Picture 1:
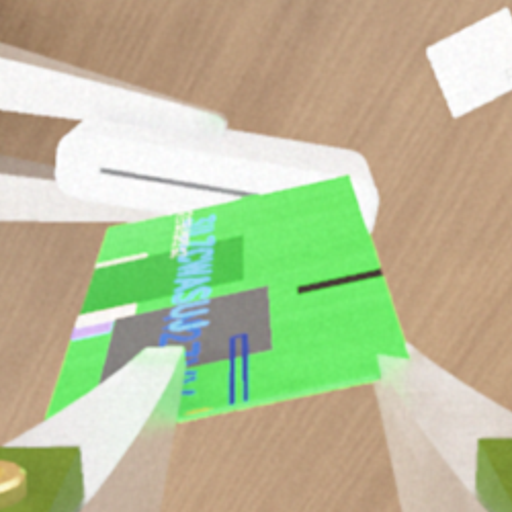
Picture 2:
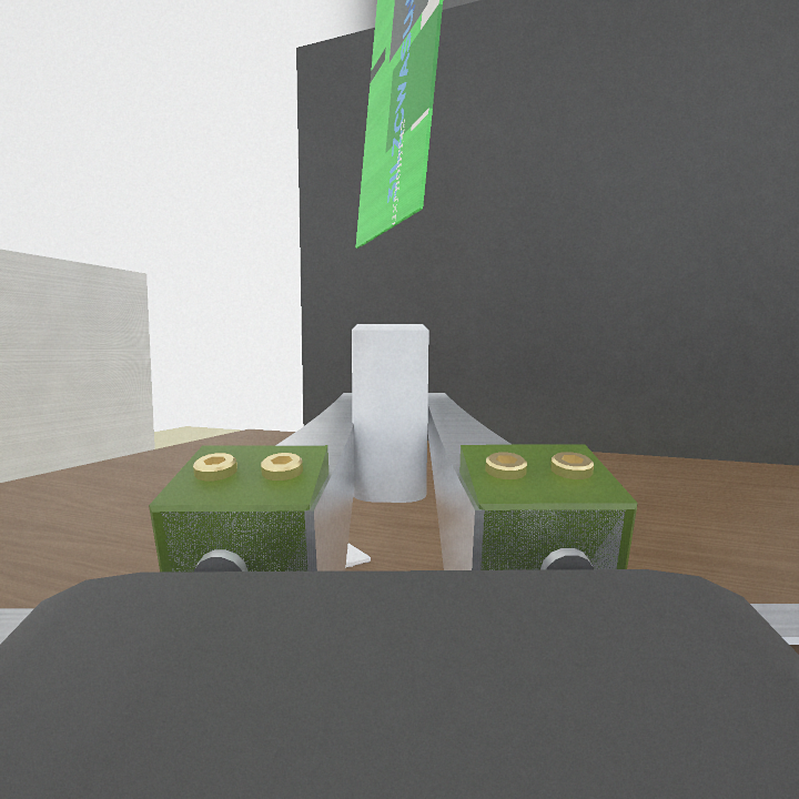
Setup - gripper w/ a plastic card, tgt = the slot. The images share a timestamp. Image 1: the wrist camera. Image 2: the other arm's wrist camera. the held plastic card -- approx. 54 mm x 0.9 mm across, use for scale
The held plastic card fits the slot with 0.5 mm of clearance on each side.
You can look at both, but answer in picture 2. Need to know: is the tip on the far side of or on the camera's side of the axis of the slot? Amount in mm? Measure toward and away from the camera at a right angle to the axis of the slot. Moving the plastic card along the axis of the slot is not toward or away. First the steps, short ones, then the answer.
Picture 2: tip at x=383, y=232, slot at x=396, y=325
Picture 1: tip at x=228, y=202, slot at x=211, y=189
Let g be the gap along the axis, d the offset away from picture 2's camera, and s the offset to the right in picture 2
s ≈ -3.6 mm
In picture 2 it looks 25.3 mm out along the axis: 1.0 g - 0.01 d = 25.3
In picture 1 it looks 4.4 mm across the axis (right is positive): 0.98 d + 0.21 s = 4.4
Solving: g = 25.4 mm, d = 5.3 mm
=> 5.3 mm to the far side
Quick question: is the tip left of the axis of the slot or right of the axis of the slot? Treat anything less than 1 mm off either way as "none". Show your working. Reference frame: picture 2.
Tip at x=383, y=232, slot at x=396, y=325
Gap along the axis ≈ 25.4 mm
Pushed straight in, it lands at x=383, y=325
Its miss has a component of 13.1 px left
Scale that way ≈ 3.61 px/mm
Offset = 13.1 / 3.61 = 3.6 mm
=> Left
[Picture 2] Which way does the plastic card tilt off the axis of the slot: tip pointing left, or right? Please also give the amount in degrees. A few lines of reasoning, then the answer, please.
Tip at x=383, y=232
50 mm back along its center line: x=400, y=42
If it were straight, that would be at x=383, y=35
The difference has a component of 17.0 px right
At about 3.77 px/mm, that's 17.0 / 3.77 = 4.5 mm
Its rear end leans asin(4.5 / 50) = 5° that way, so its tip points left
=> 5 degrees left
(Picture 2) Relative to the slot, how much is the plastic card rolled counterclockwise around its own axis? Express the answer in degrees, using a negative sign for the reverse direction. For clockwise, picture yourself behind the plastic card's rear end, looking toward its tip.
22
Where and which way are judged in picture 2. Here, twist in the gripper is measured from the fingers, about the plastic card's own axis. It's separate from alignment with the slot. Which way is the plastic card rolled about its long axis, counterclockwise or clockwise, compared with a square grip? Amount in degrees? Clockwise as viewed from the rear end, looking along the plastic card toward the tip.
12 degrees counterclockwise
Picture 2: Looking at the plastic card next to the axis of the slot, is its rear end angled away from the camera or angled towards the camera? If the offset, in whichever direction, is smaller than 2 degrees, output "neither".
Away
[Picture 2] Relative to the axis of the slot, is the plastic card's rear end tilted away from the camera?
Yes
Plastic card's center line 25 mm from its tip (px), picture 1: x=227, y=245
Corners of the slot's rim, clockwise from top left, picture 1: x=101, y=167, x=320, y=203, x=319, y=211, x=100, y=174
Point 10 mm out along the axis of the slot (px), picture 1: x=208, y=199
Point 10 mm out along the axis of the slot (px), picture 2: x=396, y=287
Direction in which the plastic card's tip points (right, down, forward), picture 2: [-0.10, 0.99, 0.08]
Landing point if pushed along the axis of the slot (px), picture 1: x=234, y=177
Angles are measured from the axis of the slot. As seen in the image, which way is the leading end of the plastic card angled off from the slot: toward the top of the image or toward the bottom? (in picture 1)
top
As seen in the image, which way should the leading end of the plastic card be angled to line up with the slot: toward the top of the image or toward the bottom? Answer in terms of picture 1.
bottom
